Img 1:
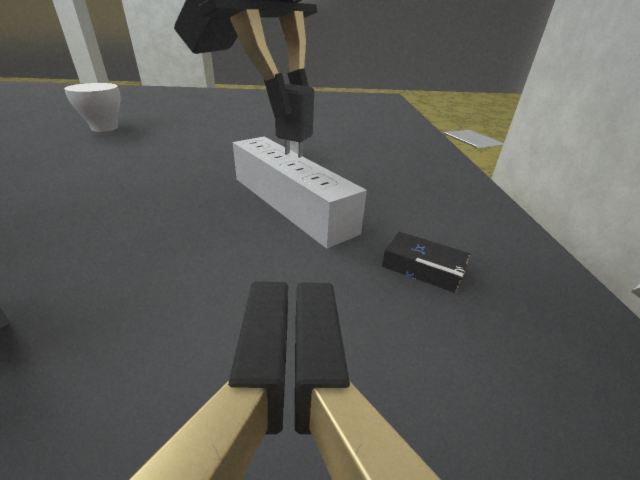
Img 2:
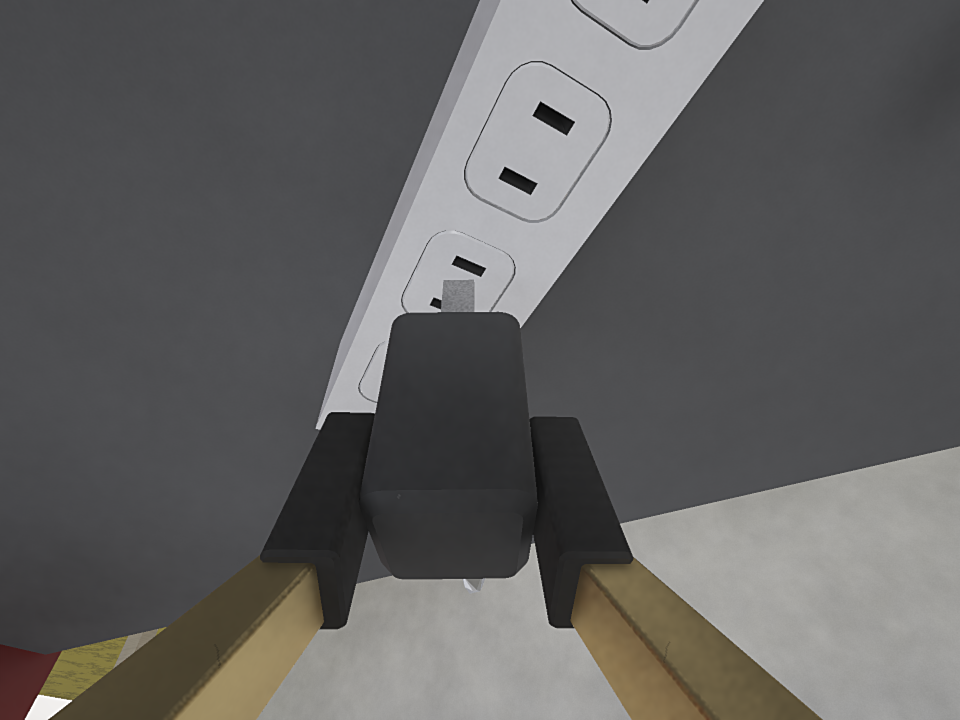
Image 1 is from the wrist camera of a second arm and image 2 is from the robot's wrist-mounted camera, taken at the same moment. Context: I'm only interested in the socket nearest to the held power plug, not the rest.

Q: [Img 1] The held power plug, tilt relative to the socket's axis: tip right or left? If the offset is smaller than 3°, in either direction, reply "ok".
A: ok

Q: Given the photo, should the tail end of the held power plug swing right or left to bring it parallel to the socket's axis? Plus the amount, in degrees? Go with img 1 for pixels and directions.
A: Left, 1°

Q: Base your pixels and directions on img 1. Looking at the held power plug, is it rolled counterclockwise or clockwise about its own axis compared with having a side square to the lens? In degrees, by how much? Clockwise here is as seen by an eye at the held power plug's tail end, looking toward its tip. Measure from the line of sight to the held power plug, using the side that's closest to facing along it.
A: Can't tell exactly from this view: probably between 51° clockwise and 22° clockwise. A closer look or another angle would help.

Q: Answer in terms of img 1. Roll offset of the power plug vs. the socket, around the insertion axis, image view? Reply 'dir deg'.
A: ccw 27

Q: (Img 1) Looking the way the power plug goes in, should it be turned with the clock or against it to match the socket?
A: With it

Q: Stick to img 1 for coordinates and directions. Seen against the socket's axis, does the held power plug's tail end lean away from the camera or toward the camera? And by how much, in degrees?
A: Toward, 1°

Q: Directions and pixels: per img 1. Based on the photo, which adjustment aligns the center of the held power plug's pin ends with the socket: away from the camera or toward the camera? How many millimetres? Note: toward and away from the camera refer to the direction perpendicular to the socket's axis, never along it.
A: Toward, 1.7 mm

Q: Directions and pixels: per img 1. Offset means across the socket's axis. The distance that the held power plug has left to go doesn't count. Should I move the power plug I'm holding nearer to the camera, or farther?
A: I should move it nearer.

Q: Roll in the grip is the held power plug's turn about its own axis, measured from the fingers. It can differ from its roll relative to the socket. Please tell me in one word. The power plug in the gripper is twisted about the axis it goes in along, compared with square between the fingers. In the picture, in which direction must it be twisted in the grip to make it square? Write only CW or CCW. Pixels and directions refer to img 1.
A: CW

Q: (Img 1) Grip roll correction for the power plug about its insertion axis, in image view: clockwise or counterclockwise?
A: clockwise
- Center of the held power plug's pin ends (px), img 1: [294, 155]
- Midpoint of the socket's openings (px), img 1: [295, 166]
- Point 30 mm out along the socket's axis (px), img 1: [295, 131]
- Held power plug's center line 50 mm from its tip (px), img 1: [294, 91]
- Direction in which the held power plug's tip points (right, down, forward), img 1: [-0.04, 0.81, 0.59]
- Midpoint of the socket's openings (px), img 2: [456, 287]
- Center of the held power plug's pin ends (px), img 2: [460, 305]
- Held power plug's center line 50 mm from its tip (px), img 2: [452, 527]
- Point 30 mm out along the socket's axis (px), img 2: [454, 381]
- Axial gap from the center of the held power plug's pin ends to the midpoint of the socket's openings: 9.4 mm
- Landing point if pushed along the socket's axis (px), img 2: [460, 280]
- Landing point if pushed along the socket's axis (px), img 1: [294, 166]
